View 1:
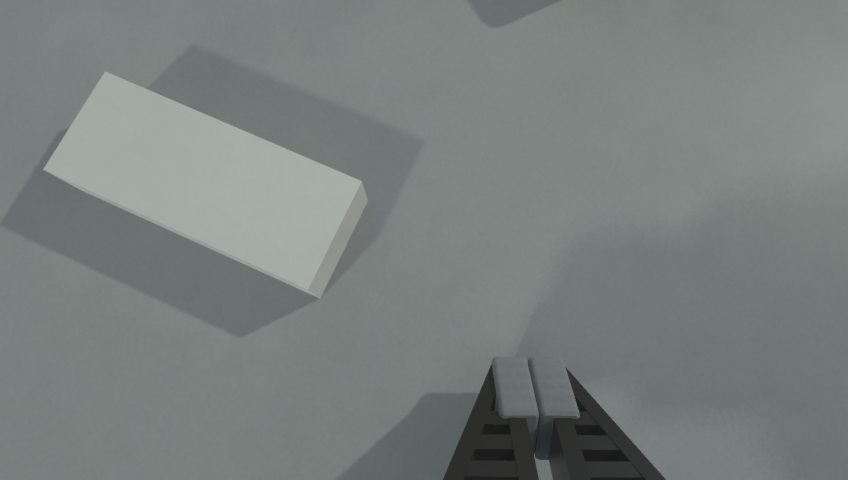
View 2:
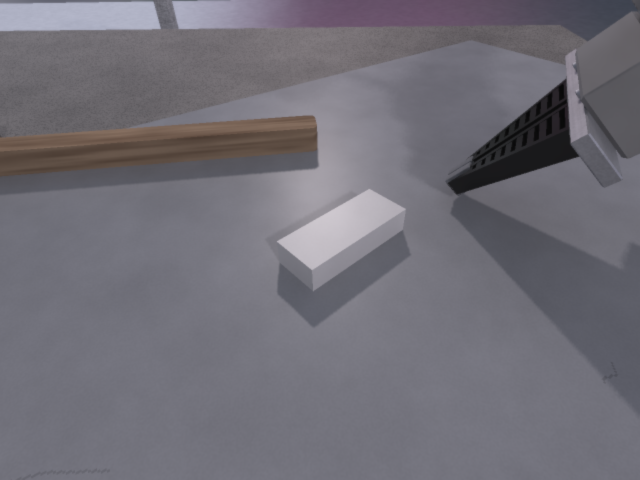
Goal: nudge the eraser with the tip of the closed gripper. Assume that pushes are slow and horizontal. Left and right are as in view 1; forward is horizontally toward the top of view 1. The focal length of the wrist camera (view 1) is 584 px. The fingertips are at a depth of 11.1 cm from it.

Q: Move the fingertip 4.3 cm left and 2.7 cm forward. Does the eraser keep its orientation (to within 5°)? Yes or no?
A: Yes
